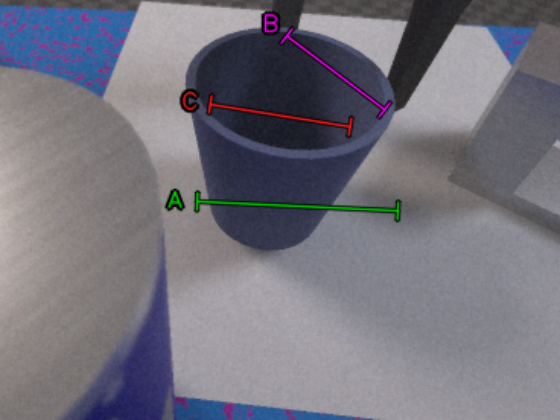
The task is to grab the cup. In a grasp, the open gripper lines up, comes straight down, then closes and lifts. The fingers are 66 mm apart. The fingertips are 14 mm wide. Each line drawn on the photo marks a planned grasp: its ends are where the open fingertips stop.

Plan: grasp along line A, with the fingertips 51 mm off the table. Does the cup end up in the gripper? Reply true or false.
false
